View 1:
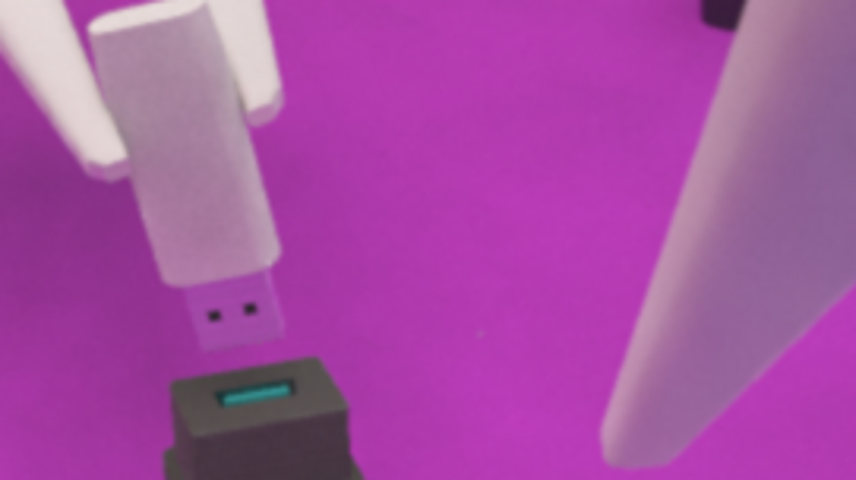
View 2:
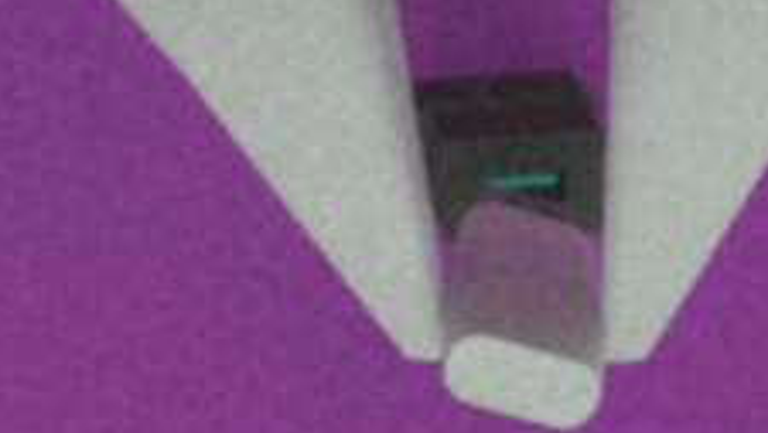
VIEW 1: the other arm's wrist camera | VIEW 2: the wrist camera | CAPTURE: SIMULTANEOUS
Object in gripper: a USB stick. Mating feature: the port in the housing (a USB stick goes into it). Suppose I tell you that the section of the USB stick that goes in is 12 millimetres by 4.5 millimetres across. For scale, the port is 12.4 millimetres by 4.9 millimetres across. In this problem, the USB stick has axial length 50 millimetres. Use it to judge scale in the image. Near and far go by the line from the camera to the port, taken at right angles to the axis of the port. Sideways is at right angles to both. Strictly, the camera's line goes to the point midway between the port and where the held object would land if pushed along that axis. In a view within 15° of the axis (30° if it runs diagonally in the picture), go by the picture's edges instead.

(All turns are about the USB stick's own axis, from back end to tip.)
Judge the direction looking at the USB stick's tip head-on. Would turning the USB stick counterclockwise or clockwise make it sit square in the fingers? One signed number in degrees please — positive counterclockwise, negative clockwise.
-19
